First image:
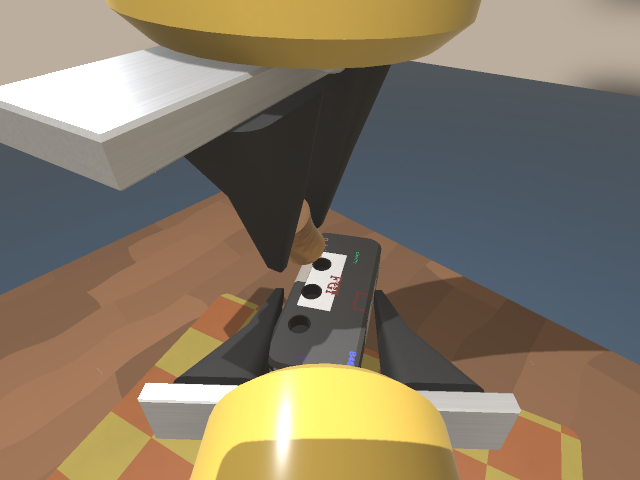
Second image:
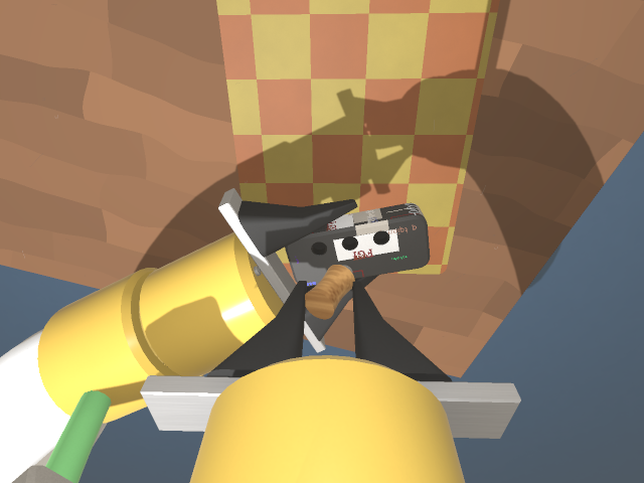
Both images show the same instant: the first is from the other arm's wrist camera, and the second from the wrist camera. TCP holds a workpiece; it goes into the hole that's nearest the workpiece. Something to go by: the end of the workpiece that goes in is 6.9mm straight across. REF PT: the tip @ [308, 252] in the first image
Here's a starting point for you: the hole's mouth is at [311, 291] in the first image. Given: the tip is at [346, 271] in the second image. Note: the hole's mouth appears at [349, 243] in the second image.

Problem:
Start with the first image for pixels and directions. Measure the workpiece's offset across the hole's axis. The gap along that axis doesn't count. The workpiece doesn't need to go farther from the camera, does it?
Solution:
Yes, it does.

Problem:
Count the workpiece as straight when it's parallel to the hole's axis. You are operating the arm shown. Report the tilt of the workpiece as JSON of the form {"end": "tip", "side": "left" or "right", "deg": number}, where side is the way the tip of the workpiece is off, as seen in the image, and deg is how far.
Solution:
{"end": "tip", "side": "right", "deg": 12}

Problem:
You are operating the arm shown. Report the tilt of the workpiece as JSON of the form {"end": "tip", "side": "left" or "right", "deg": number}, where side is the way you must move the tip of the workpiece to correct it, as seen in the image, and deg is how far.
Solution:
{"end": "tip", "side": "left", "deg": 12}

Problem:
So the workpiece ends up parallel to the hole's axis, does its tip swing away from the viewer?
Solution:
No

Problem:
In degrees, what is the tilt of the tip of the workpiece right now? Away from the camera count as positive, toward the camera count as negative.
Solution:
+24°
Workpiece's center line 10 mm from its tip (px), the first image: [300, 239]
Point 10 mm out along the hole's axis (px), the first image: [310, 272]
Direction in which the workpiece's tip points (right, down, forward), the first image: [0.21, 0.43, 0.88]
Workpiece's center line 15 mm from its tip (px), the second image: [330, 290]
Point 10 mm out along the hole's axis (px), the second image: [350, 254]
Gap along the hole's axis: 22 mm
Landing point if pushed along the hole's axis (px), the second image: [344, 245]
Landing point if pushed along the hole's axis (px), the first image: [311, 297]
